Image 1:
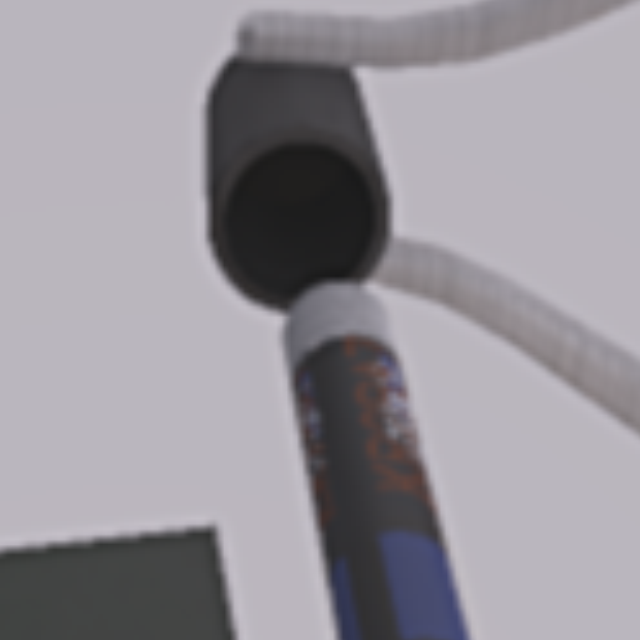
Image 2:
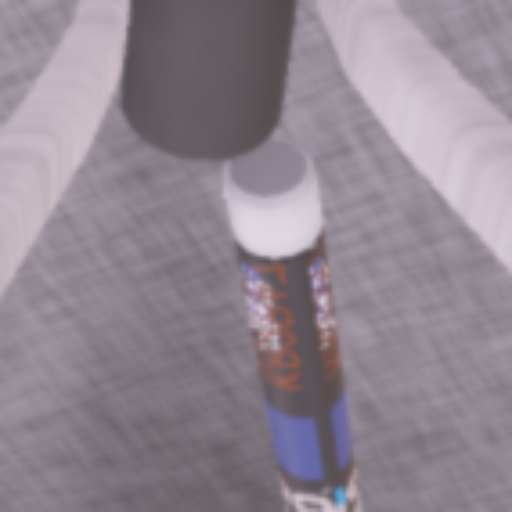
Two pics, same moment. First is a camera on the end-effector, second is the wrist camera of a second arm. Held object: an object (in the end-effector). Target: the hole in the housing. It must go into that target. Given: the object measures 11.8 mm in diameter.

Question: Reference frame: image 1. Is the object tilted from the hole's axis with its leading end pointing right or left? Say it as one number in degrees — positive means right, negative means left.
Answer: -1
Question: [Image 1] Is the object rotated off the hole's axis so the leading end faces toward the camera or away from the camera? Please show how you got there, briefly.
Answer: Leading end at (334, 329)
50 mm back along its center line: (397, 613)
If it were straight, that would be at (368, 520)
The difference has a component of 101.7 px away from the camera
At about 10.19 px/mm, that's 101.7 / 10.19 = 10.0 mm
Its rear end leans asin(10.0 / 50) = 12° that way, so its leading end points toward the camera
Answer: Toward
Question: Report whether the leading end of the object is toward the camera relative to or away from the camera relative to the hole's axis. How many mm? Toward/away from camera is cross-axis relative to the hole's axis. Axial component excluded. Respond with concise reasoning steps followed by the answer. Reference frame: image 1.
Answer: Image 1: leading end at (334, 329), hole at (299, 222)
Image 2: leading end at (267, 168), hole at (201, 100)
Let g be the gap along the axis, d the offset away from image 1's camera, and s the offset to the right in image 1
s ≈ 1.9 mm
In image 1 it looks 11.3 mm out along the axis: 0.28 g + 0.96 d - 0.01 s = 11.3
In image 2 it looks 7.8 mm out along the axis: 0.67 g + 0.09 d + 0.74 s = 7.8
Solving: g = 8.3 mm, d = 9.4 mm
Answer: Away, 9.4 mm
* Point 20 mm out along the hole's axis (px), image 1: (308, 281)
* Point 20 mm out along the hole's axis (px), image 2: (192, 199)
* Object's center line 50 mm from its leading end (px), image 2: (305, 400)
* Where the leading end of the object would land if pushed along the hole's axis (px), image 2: (273, 125)
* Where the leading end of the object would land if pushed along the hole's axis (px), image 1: (330, 304)
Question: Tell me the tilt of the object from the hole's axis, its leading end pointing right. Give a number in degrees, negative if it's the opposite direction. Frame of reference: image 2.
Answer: -11
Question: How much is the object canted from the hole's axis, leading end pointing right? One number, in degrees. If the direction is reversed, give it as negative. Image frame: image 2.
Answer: -11
